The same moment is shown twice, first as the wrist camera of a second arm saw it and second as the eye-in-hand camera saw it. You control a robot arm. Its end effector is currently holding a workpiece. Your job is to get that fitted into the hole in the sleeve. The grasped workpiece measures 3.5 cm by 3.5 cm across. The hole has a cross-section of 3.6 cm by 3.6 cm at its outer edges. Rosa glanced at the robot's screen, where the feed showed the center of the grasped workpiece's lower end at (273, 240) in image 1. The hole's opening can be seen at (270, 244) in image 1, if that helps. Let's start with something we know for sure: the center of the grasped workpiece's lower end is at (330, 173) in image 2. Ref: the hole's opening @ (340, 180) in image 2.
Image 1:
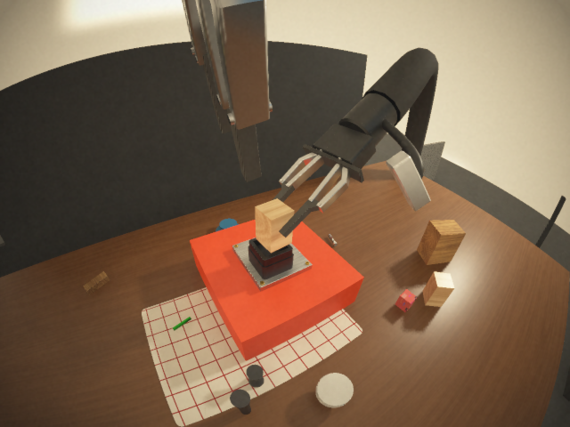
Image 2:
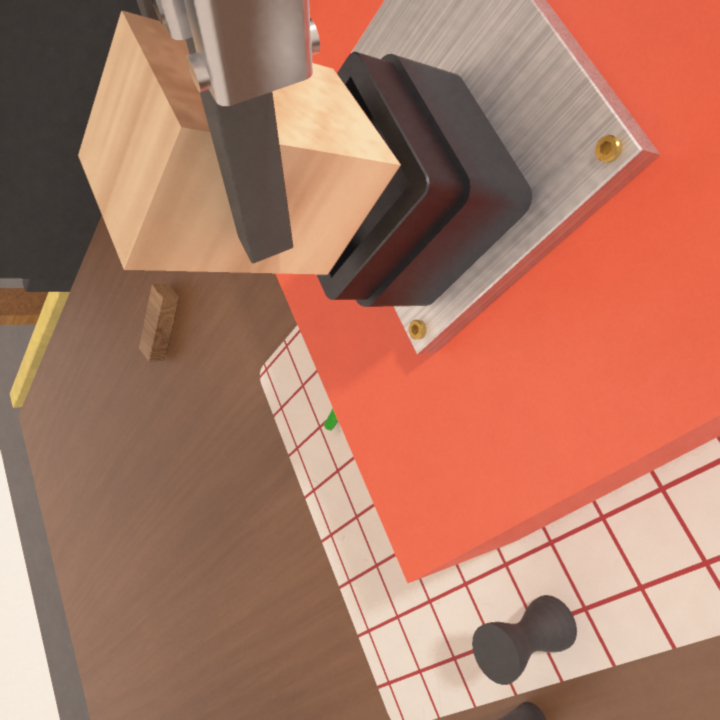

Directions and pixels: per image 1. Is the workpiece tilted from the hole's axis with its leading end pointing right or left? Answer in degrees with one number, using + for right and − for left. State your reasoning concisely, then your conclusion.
Leading end at (273, 240)
50 mm back along its center line: (274, 210)
If it were straight, that would be at (274, 210)
The difference has a component of 0.1 px right
At about 0.81 px/mm, that's 0.1 / 0.81 = 0.1 mm
Its tail end leans asin(0.1 / 50) = 0° that way
Answer: 0
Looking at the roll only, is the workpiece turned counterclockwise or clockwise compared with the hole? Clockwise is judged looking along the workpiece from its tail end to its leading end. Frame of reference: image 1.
counterclockwise
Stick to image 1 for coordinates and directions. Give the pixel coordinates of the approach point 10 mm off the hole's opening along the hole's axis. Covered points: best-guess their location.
(270, 238)
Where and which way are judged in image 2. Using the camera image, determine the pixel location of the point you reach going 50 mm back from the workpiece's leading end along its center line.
(133, 144)
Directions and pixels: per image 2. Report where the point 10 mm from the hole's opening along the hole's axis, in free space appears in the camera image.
(309, 175)
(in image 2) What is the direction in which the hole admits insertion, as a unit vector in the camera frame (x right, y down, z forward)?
[0.75, -0.06, 0.65]
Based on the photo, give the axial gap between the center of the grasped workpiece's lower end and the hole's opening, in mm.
6.9 mm
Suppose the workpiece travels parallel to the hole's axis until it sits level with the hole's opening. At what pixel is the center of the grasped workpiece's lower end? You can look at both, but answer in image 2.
(351, 176)
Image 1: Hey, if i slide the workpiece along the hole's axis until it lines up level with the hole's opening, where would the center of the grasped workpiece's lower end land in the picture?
(273, 244)
